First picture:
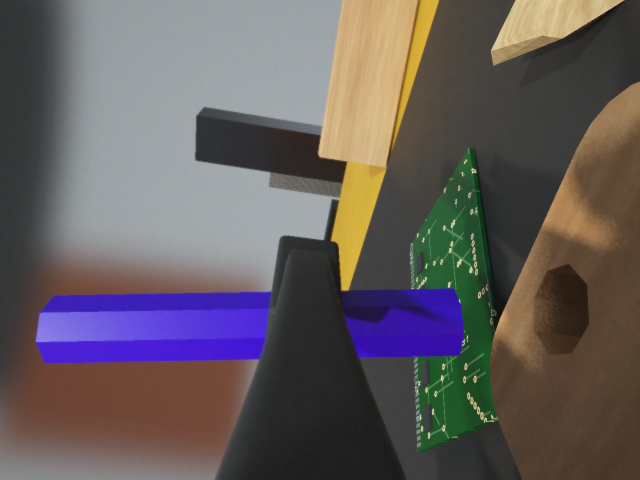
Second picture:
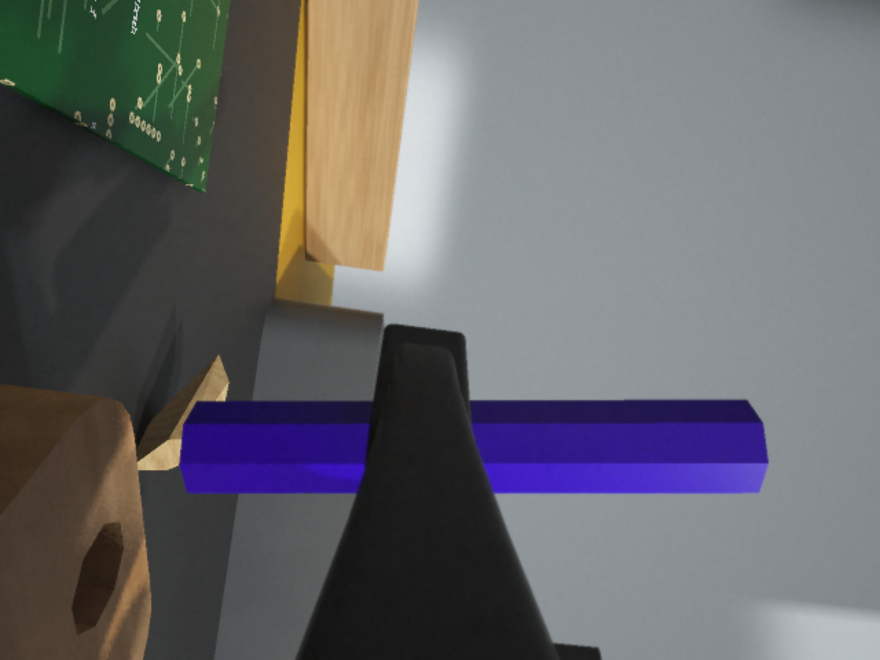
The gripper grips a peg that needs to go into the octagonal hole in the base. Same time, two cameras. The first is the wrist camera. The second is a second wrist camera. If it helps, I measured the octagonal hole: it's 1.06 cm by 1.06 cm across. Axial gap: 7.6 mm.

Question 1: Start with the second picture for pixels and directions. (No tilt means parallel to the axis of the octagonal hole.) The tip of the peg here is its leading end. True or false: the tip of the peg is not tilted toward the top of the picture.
True

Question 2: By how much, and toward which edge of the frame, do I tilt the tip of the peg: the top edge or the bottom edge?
6.1° toward the top edge

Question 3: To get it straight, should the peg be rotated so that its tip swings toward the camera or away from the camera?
Toward the camera

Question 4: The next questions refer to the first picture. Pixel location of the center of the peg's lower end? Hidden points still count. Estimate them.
[453, 322]

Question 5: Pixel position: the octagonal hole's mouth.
[558, 309]

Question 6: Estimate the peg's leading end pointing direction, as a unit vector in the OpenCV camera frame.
[1.00, -0.02, 0.00]

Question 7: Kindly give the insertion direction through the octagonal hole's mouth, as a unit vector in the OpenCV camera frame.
[0.99, 0.14, 0.08]

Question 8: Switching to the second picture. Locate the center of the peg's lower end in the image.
[199, 447]

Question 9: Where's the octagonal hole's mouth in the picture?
[99, 575]

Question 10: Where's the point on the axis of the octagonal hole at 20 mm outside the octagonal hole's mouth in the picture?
[292, 595]

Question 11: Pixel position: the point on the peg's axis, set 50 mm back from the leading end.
[660, 446]

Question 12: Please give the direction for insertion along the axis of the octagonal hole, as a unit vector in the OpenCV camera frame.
[-0.99, -0.14, -0.08]

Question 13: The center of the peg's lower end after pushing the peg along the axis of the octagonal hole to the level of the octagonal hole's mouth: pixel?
[128, 438]

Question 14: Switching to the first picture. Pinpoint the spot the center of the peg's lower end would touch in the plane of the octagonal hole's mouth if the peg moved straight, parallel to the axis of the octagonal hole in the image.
[501, 328]
